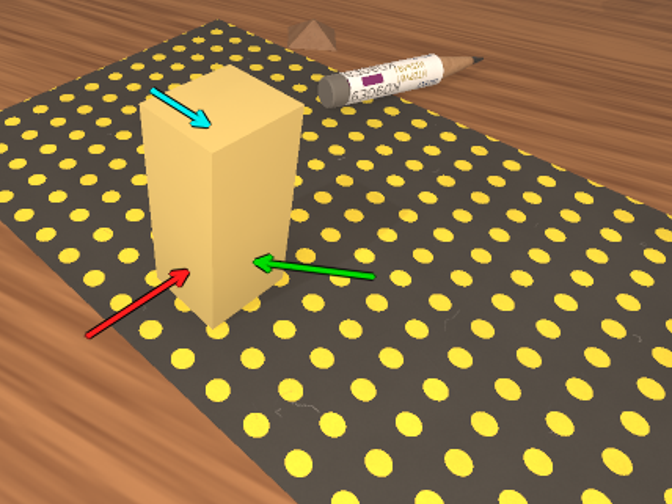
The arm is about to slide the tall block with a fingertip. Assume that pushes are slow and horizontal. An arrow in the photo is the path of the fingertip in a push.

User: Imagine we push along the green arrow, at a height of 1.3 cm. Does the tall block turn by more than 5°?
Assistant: Yes
